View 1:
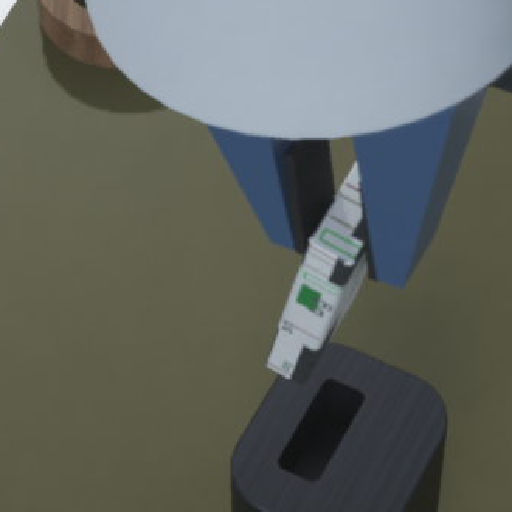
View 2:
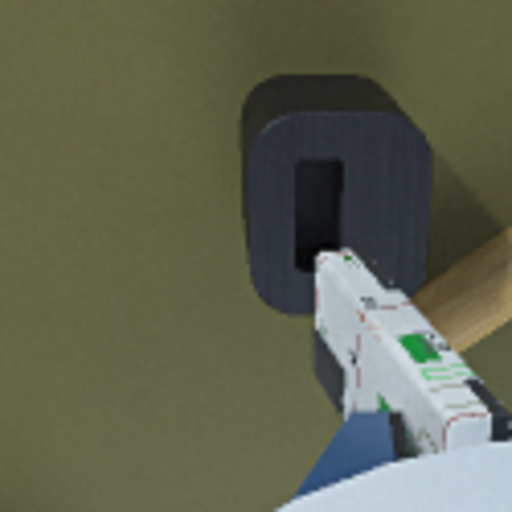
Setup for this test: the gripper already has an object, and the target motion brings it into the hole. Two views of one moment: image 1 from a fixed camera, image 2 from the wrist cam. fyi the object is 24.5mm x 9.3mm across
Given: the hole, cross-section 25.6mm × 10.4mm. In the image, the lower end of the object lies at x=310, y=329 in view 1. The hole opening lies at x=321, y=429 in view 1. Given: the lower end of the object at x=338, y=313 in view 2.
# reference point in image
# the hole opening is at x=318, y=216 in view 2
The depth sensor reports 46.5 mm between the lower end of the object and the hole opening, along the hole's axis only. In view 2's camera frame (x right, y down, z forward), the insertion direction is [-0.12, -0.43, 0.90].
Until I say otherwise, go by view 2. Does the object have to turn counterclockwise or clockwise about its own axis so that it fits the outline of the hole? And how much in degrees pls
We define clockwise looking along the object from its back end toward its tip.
0 deg
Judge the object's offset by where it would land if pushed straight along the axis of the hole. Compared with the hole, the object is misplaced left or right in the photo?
Left
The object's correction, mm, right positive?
2.5 mm
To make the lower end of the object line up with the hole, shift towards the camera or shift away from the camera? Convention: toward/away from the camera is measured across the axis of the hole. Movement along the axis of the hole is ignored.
Towards
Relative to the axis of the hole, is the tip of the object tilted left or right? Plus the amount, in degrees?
Left, 10 deg
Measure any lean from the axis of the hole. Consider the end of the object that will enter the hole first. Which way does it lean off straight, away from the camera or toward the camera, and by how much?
Toward the camera, 7°
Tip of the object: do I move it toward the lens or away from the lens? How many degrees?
Away from the lens, 7°
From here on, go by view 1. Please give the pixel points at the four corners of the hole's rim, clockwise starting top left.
x=326, y=376, x=367, y=394, x=316, y=484, x=274, y=465
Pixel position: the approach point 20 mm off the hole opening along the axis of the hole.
x=322, y=383
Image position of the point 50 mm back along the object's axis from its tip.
x=352, y=222
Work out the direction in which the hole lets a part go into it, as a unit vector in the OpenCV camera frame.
[0.00, 0.62, 0.78]
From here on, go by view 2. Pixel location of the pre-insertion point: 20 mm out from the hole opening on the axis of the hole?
x=329, y=245
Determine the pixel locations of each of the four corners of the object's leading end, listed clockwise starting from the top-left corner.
x=318, y=254, x=363, y=250, x=356, y=368, x=314, y=373
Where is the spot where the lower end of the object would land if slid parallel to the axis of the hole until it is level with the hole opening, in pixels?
x=312, y=233
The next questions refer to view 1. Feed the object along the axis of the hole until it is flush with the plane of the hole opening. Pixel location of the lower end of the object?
x=308, y=440
